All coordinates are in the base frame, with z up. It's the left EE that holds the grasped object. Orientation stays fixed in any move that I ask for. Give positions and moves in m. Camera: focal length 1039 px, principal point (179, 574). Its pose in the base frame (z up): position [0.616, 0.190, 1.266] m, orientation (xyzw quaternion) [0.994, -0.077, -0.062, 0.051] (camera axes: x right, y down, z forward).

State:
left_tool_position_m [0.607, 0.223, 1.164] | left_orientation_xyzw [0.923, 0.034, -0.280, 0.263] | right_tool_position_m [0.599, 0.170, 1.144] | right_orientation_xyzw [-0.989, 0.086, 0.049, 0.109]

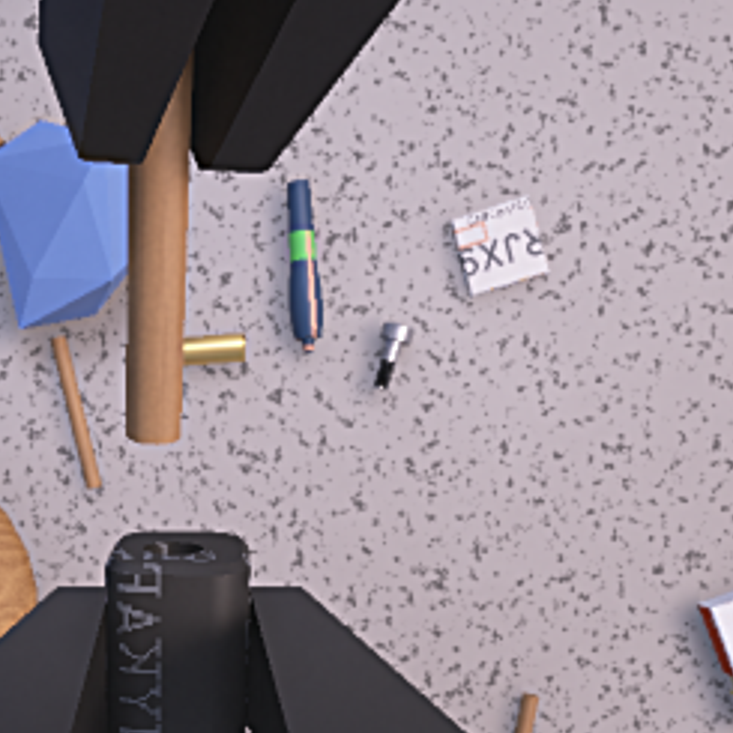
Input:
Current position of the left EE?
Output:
[0.607, 0.223, 1.164]
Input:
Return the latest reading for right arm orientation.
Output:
[-0.989, 0.086, 0.049, 0.109]
